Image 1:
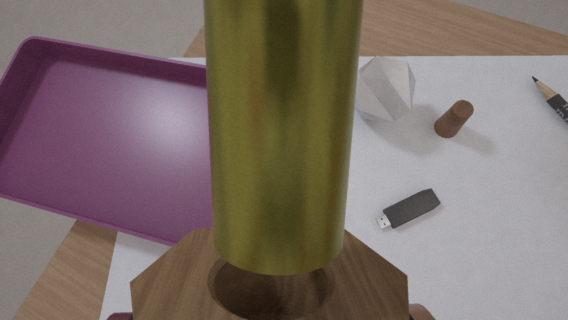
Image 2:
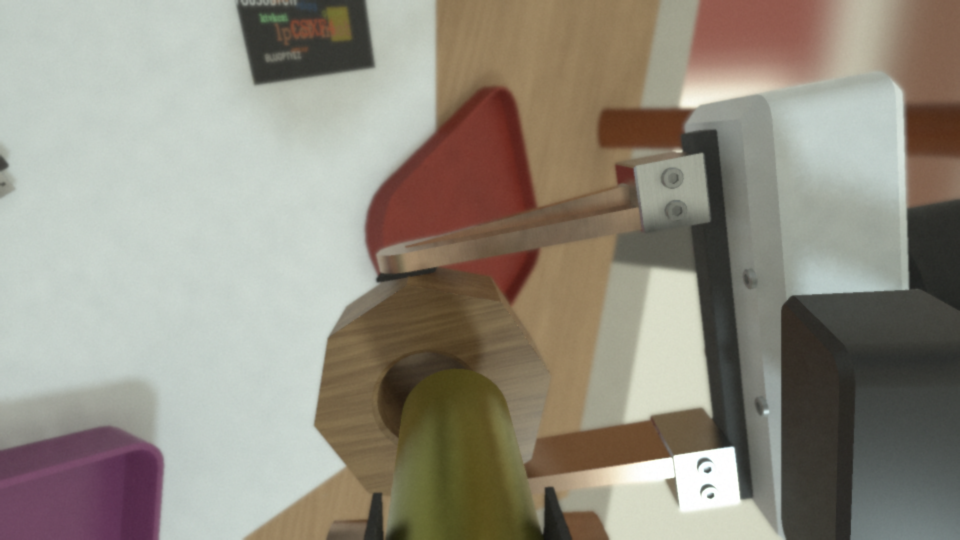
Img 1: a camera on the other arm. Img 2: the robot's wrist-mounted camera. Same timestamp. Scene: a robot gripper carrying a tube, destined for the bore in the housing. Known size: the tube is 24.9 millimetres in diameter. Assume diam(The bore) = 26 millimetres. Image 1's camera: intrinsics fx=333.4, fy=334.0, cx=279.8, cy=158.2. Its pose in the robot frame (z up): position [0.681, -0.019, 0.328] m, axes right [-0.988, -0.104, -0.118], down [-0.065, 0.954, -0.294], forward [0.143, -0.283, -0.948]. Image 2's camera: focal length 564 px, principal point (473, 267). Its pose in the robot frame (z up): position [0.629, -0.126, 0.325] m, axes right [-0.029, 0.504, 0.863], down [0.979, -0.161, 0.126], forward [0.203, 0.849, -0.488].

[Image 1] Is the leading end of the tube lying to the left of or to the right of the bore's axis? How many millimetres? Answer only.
right, 1.3 mm

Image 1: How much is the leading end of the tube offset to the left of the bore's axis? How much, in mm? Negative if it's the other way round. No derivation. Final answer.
-1.3
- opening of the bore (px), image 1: (271, 274)
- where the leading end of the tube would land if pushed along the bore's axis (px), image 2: (454, 393)
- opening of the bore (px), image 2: (427, 402)
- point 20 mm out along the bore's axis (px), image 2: (426, 442)
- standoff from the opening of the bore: 14.0 mm
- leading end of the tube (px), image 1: (278, 235)

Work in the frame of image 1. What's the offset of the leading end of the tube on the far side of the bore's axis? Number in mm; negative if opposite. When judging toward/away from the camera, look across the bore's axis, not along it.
-6.9

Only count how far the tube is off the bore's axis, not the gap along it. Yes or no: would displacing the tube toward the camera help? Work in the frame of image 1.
No
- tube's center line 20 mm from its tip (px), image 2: (458, 466)
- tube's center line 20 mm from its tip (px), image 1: (280, 135)
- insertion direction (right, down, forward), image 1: [-0.02, 0.96, 0.29]
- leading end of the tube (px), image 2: (455, 419)
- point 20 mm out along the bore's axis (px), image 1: (272, 193)
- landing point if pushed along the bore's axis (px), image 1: (277, 295)

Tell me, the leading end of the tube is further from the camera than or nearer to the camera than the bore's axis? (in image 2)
nearer
